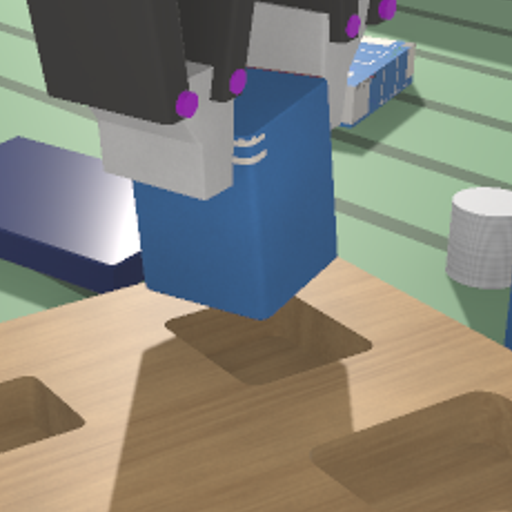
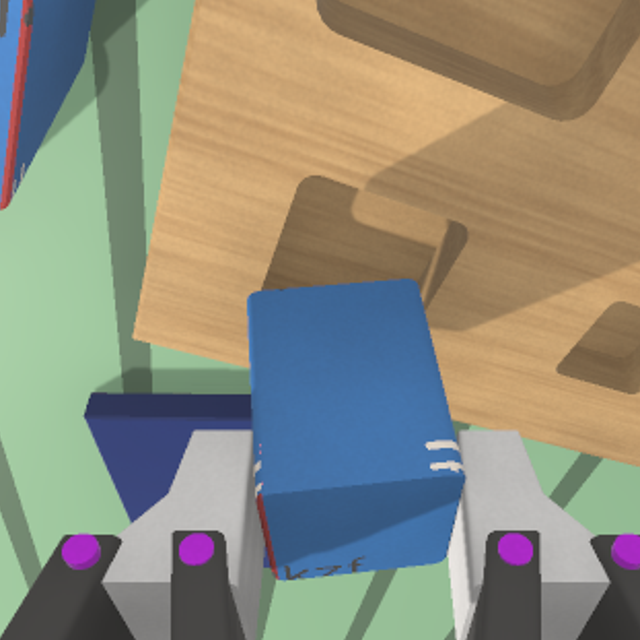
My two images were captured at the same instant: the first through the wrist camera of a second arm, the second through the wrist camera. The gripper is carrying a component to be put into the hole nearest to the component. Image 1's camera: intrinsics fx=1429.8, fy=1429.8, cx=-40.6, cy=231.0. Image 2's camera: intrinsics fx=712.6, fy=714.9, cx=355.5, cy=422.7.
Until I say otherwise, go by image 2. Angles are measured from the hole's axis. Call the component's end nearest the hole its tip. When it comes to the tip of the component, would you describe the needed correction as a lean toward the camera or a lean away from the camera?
Away
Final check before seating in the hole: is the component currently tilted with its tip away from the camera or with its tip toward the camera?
It is tilted with its tip 3° toward the camera.
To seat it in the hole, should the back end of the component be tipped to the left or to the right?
left
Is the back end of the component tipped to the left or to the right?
right
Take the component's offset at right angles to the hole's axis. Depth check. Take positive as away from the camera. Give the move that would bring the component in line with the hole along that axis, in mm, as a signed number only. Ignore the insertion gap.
-9.4
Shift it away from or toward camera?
Toward
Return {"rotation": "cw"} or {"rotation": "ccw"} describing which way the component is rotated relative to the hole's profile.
{"rotation": "ccw"}
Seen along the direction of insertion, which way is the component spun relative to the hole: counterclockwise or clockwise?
It's spun counterclockwise.
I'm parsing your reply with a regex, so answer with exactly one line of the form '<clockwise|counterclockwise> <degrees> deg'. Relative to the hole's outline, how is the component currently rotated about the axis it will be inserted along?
counterclockwise 21 deg
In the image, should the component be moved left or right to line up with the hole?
Right
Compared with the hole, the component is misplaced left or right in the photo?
Left
